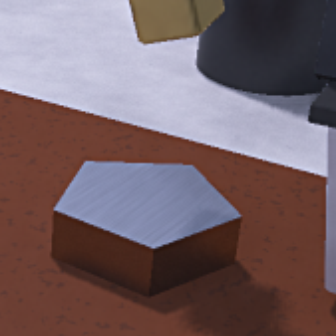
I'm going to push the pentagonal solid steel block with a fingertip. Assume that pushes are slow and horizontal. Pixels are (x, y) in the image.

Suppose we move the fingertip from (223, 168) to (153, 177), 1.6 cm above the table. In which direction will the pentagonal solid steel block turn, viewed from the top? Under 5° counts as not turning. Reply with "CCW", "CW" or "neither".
CCW
